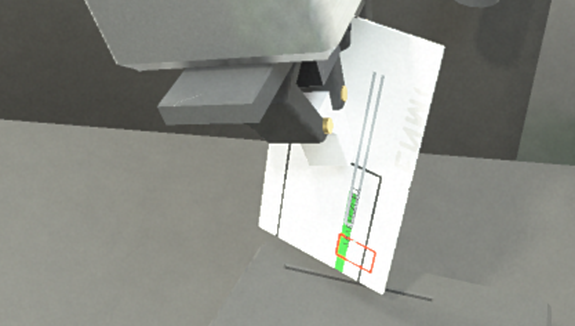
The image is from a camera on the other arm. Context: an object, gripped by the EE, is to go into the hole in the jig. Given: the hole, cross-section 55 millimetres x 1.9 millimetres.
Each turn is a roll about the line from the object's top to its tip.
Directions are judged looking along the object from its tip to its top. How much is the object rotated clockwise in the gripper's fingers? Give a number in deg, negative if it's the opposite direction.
-21
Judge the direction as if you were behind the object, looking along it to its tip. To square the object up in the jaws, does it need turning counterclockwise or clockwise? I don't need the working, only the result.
Counterclockwise
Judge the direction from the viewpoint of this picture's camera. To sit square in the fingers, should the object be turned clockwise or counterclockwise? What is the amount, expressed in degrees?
Counterclockwise, 21 degrees
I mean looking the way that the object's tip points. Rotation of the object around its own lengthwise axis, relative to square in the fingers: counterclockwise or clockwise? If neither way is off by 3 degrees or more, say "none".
Clockwise
